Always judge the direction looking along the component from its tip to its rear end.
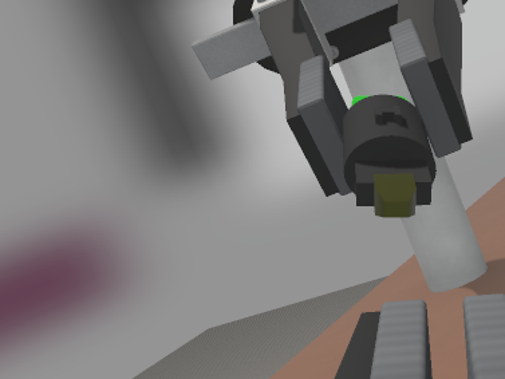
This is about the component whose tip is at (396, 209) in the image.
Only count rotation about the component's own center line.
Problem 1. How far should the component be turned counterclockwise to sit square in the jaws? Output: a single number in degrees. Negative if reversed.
23
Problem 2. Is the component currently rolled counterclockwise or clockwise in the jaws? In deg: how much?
clockwise, 23 deg
